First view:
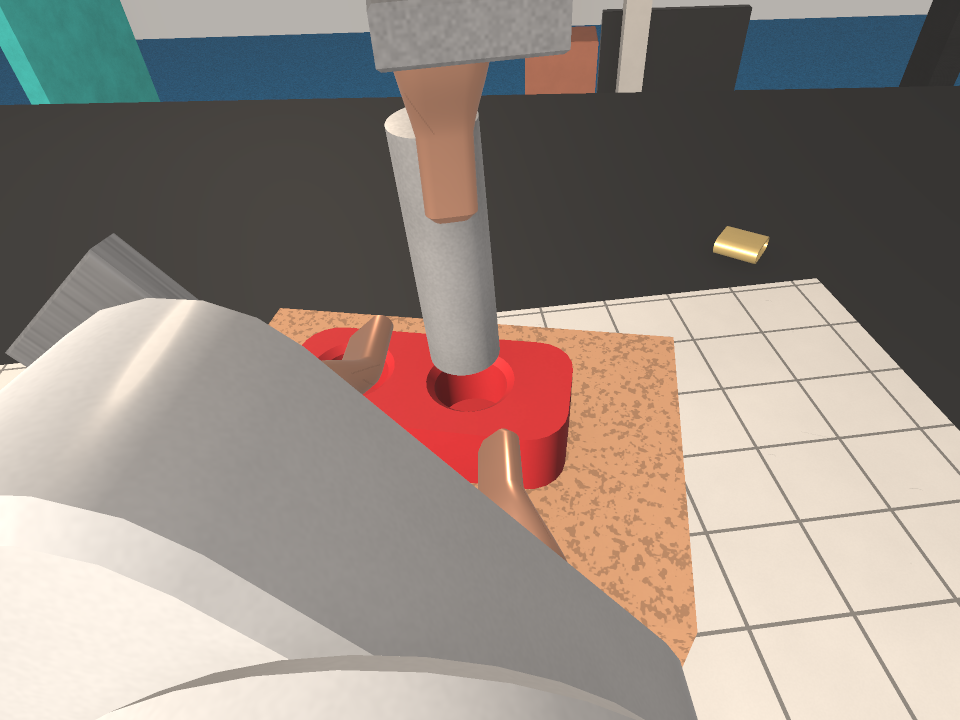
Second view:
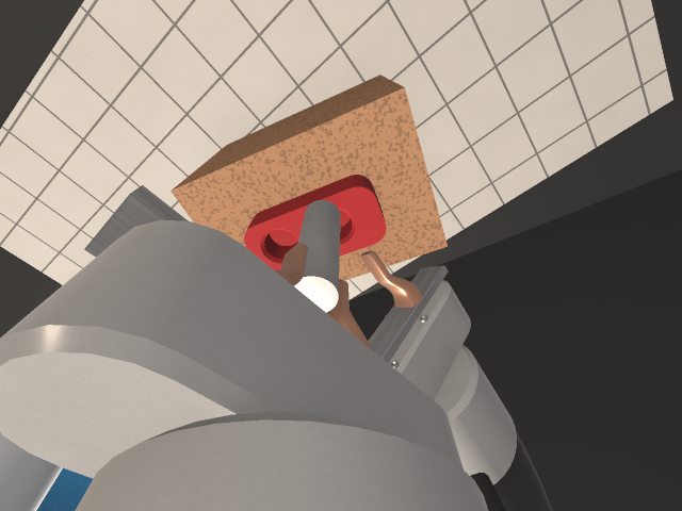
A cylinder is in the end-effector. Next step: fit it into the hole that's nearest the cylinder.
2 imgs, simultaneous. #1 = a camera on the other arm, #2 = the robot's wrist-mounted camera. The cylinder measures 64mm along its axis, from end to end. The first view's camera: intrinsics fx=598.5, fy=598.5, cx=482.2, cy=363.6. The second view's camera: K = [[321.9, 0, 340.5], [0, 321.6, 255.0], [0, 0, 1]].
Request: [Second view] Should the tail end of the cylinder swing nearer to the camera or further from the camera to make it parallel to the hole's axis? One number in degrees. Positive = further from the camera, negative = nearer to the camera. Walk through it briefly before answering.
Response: Tip at (322, 216)
50 mm back along its center line: (315, 273)
If it were straight, that would be at (317, 269)
The difference has a component of 4.1 px further from the camera
At about 2.01 px/mm, that's 4.1 / 2.01 = 2.0 mm
Its tail end leans asin(2.0 / 50) = 2° that way, so its tip points nearer to the camera
So: -2
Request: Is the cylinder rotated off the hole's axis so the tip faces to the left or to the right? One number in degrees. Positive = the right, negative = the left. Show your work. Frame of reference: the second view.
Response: Tip at (322, 216)
50 mm back along its center line: (315, 273)
If it were straight, that would be at (317, 269)
The difference has a component of 1.9 px to the left
At about 2.46 px/mm, that's 1.9 / 2.46 = 0.8 mm
Its tail end leans asin(0.8 / 50) = 1° that way, so its tip points to the right
So: 1
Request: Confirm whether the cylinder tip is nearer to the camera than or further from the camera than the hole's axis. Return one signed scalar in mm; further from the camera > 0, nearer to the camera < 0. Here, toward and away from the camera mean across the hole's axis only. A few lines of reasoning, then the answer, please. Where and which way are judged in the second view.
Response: The second view: tip at (322, 216), hole at (334, 226)
The first view: tip at (465, 350), hole at (470, 379)
Let g be the gap along the axis, d the offset away from the second view's camera, and s the offset to the right in the second view
s ≈ -6.8 mm
In the second view it looks -5.4 mm out along the axis: 0.46 g + 0.89 d + 0.04 s = -5.4
In the first view it looks 8.0 mm out along the axis: 0.73 g - 0.52 d - 0.45 s = 8.0
Solving: g = 1.9 mm, d = -6.8 mm
So: -6.8
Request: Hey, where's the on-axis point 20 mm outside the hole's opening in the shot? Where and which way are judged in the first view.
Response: (465, 320)
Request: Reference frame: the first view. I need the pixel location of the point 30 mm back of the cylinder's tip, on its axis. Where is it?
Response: (451, 259)
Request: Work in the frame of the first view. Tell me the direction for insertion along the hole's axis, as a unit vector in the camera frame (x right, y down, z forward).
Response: [0.05, 0.74, 0.67]
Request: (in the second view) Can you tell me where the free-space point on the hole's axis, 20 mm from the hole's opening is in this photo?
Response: (334, 244)
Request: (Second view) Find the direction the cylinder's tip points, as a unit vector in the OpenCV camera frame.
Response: [0.01, -0.57, 0.82]
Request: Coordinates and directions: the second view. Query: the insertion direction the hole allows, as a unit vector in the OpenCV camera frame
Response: [-0.01, -0.53, 0.85]
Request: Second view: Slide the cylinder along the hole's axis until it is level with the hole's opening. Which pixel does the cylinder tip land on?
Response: (322, 214)
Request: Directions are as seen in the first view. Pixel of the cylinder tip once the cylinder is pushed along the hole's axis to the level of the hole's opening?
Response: (465, 356)
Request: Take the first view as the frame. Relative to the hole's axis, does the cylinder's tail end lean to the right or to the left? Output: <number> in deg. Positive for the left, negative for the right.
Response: 2
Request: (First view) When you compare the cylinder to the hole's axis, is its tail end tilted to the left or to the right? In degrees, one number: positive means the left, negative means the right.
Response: 2
